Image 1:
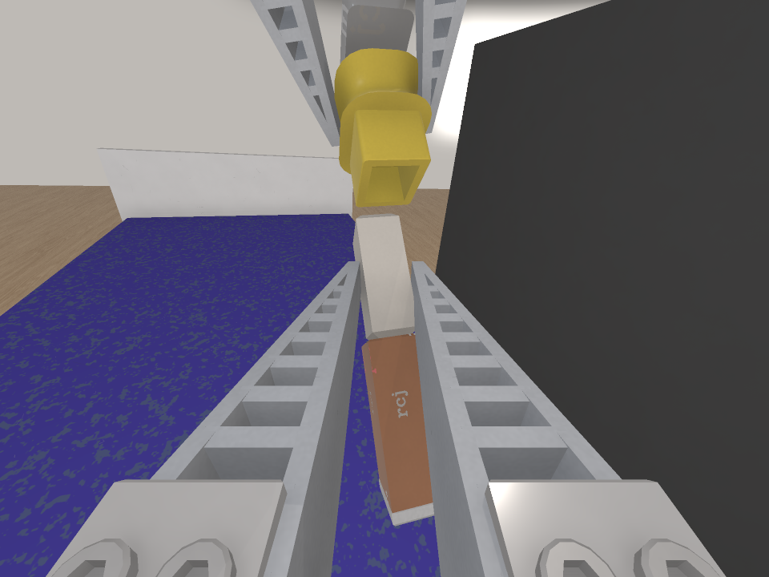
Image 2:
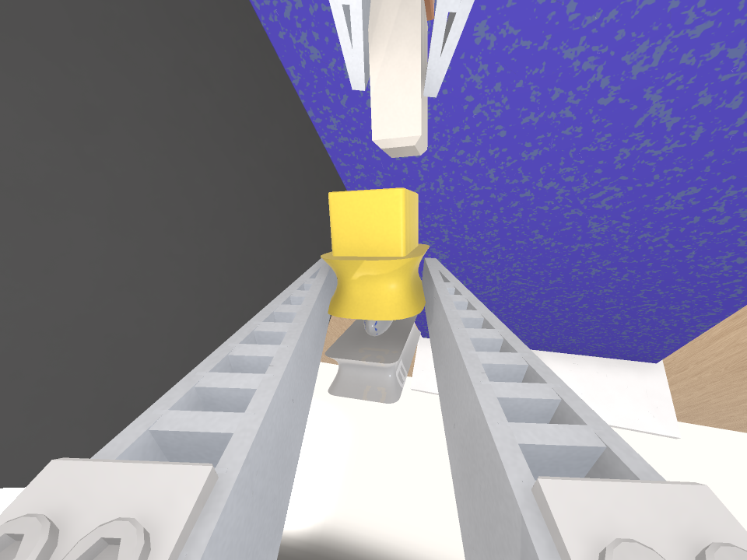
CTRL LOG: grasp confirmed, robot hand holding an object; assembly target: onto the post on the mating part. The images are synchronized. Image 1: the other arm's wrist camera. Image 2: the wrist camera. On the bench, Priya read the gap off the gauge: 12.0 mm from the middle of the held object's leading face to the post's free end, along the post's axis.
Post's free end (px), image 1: (373, 225)
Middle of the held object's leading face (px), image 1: (390, 185)
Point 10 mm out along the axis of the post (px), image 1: (369, 199)
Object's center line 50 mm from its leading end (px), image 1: (369, 70)
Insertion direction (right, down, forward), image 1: [0.15, 0.96, -0.23]
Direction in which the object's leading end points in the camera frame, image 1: [0.15, 0.96, -0.23]
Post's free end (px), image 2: (402, 152)
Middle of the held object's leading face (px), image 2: (377, 192)
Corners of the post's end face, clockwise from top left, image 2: (380, 148), (414, 145), (420, 155), (391, 157)
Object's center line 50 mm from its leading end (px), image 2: (382, 342)
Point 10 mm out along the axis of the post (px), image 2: (402, 186)
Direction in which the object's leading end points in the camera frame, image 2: [-0.04, -0.97, -0.22]
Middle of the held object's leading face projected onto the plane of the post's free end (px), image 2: (376, 151)
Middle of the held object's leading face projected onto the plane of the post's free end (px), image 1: (395, 217)
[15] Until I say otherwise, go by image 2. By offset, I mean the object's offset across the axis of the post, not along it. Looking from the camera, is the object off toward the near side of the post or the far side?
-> Near side
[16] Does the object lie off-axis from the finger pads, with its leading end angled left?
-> Yes
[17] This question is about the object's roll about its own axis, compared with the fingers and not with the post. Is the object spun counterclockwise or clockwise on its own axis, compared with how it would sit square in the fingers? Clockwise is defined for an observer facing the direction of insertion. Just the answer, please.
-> Counterclockwise
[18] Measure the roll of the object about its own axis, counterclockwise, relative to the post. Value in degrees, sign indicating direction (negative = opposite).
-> +1
